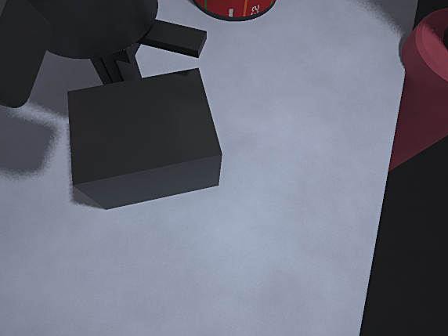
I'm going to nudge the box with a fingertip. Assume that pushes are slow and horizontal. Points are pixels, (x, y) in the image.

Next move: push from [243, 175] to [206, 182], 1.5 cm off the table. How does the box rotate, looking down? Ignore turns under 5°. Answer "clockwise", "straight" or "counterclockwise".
clockwise
